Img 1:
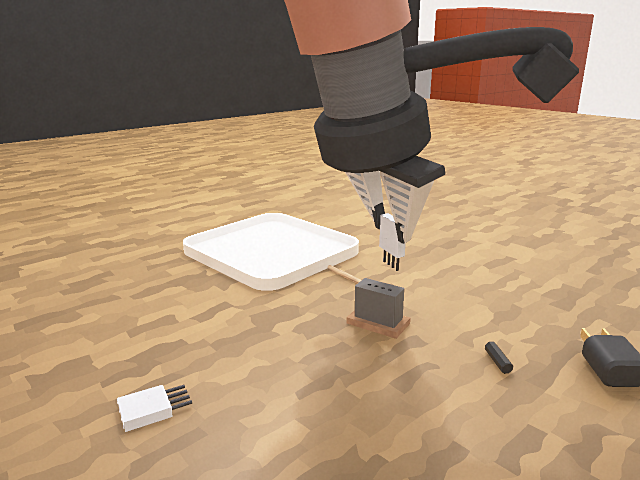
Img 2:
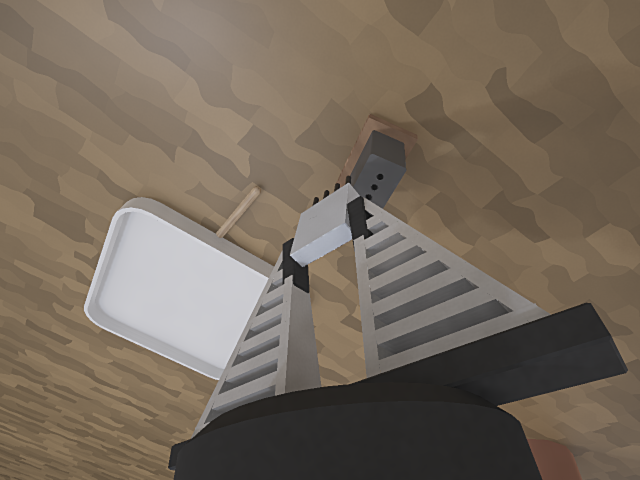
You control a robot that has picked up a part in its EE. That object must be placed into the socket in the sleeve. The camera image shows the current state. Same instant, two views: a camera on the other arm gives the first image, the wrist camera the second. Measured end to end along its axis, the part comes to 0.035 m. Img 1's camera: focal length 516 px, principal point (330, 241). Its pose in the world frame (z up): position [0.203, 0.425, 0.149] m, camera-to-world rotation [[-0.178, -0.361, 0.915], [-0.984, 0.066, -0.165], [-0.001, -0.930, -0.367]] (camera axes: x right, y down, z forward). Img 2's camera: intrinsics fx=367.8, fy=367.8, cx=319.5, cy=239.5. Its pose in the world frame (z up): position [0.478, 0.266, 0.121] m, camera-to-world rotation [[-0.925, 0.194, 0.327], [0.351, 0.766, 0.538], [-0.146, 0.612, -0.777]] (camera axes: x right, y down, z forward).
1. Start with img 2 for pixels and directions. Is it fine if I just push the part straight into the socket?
No. Tilt the part's back end 2.1 deg to the left, pivoting on its tip. Roll it 29.4 deg anticlockwise, as seen from its back end. Shift the part 15 mm to the right and 5 mm further from the camera. Then guide it straight in.
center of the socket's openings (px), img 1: (379, 287)
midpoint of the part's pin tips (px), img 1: (390, 266)
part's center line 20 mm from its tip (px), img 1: (392, 239)
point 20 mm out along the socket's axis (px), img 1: (380, 259)
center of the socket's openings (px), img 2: (371, 192)
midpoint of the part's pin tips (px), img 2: (332, 188)
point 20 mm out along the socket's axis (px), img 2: (369, 221)
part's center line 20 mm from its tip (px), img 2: (327, 218)
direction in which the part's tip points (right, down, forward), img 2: [0.11, -0.60, 0.79]
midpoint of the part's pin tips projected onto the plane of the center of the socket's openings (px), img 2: (335, 176)
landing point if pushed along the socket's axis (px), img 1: (390, 278)
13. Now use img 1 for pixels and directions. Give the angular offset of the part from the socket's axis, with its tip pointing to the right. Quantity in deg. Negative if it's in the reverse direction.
-0.8
